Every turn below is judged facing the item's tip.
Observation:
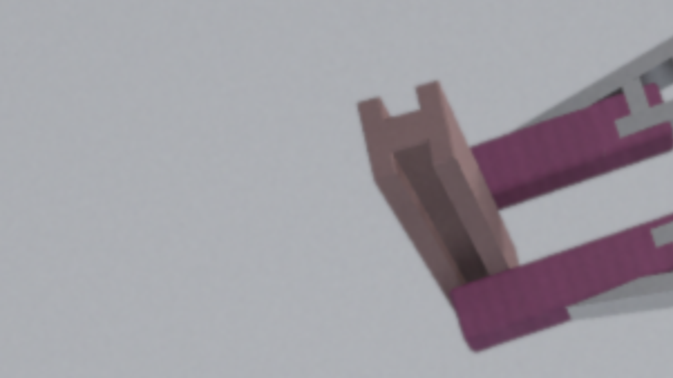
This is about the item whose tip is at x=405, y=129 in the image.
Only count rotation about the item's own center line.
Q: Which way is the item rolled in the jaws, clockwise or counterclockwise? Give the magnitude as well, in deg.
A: 4° clockwise
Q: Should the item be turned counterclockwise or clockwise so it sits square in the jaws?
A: Counterclockwise
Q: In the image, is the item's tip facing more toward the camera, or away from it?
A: Toward
